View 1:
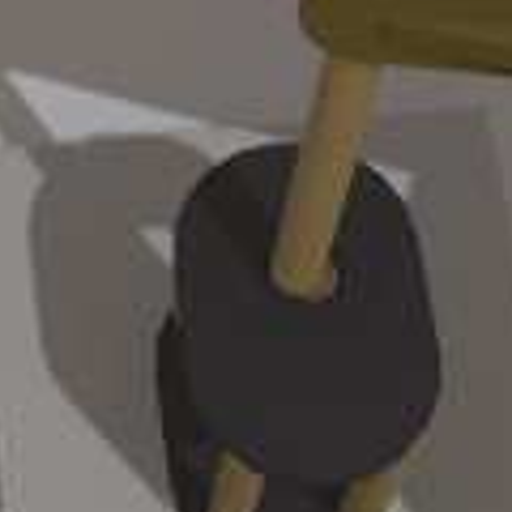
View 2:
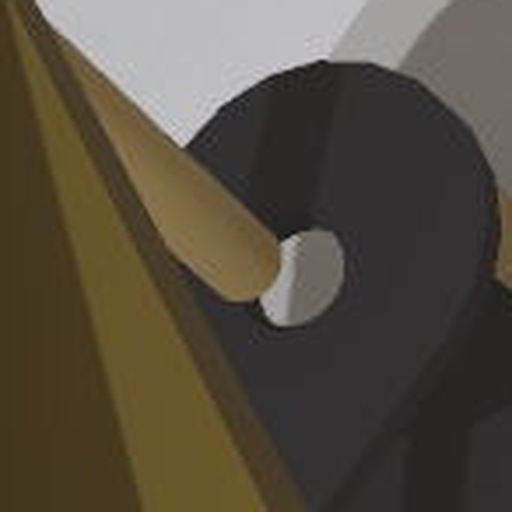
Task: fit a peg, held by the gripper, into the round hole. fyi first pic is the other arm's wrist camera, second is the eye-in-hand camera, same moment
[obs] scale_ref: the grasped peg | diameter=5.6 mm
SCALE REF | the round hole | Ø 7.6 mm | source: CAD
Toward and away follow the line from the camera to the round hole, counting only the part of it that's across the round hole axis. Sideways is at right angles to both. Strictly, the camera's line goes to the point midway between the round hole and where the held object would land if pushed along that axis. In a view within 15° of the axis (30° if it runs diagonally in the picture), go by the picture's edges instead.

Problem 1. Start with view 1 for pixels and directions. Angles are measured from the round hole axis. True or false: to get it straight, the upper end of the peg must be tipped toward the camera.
True
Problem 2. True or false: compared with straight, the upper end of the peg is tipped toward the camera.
False
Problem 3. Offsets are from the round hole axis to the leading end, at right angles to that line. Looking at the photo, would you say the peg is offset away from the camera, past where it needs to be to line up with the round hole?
No
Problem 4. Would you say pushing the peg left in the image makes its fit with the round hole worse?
Yes
